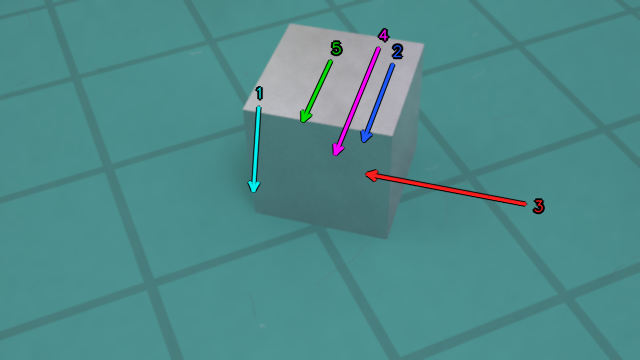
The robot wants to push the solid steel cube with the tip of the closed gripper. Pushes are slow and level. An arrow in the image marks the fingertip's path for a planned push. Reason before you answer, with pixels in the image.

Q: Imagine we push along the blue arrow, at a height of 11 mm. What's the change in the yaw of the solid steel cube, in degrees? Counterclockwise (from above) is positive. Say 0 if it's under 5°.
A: Center of mass: (337, 130)
Path: (392, 64) to (363, 140)
Looking along the push, its line passes 6 mm left of the center of mass.
Pushing on the left turns it clockwise.
Answer: -23
